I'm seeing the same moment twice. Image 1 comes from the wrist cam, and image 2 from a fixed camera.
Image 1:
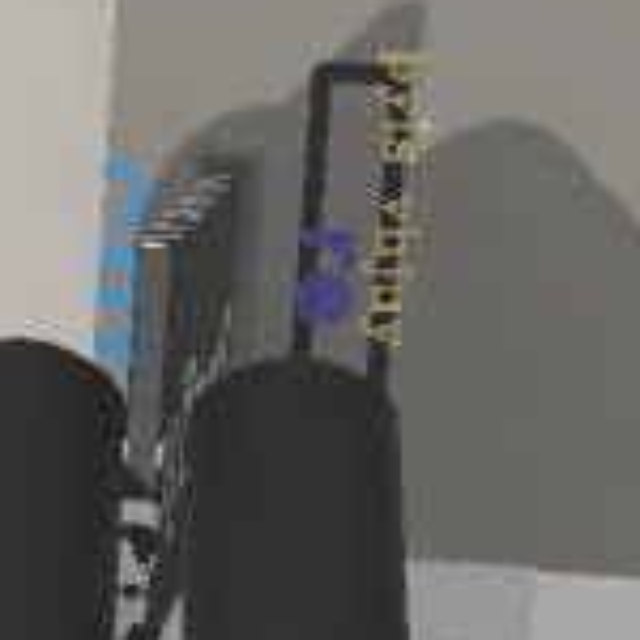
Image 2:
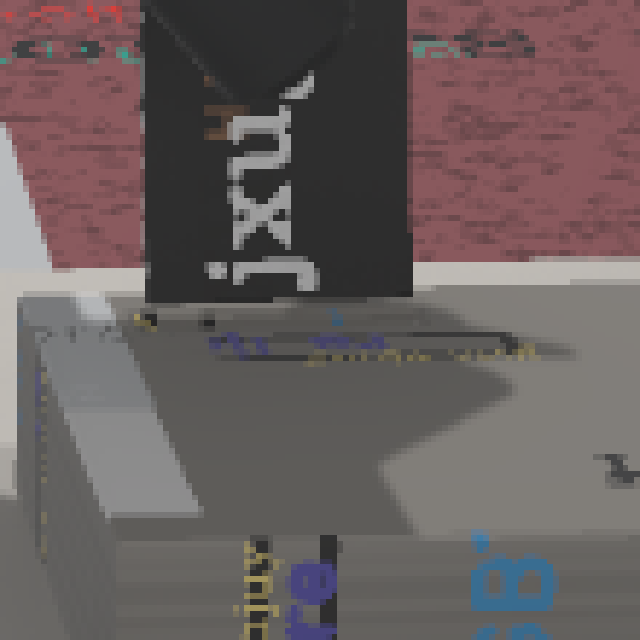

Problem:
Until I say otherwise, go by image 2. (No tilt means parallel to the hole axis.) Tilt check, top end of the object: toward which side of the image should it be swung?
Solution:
Right
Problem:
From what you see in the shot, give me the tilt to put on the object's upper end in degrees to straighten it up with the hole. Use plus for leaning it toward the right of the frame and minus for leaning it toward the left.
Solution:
2°
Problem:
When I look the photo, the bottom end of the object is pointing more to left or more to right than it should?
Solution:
right
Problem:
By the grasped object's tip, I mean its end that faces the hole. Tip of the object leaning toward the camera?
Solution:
Yes
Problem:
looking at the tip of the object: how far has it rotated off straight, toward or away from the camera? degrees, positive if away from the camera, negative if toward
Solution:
-9°
